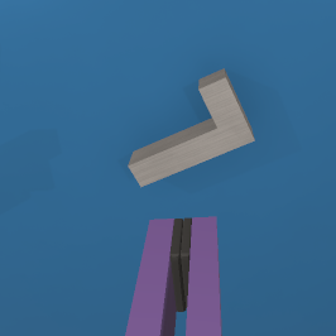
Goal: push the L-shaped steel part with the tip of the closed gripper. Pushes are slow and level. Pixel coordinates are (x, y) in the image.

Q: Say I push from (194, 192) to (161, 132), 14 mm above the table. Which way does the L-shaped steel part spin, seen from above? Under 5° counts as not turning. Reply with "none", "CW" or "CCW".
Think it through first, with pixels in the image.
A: In the image, it goes mostly up.
The center of mass is at (198, 134).
The push's line passes left of the center of mass.
Pushing up, left of the center of mass, turns it clockwise.
Answer: CW
